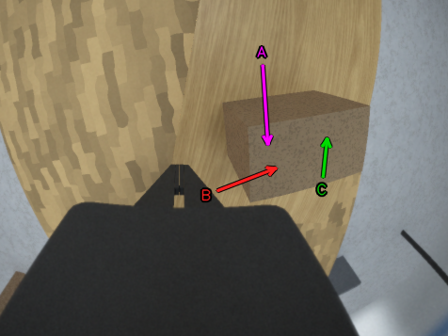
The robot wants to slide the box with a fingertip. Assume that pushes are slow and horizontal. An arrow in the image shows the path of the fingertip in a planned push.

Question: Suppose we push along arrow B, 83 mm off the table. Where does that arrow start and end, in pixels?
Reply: From (217, 190) to (275, 168)

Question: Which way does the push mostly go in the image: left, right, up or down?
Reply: right

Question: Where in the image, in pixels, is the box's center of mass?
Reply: (291, 134)

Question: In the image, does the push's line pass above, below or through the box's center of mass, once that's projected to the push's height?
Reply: Through it

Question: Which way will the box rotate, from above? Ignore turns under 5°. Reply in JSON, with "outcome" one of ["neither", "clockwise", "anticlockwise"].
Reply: {"outcome": "neither"}
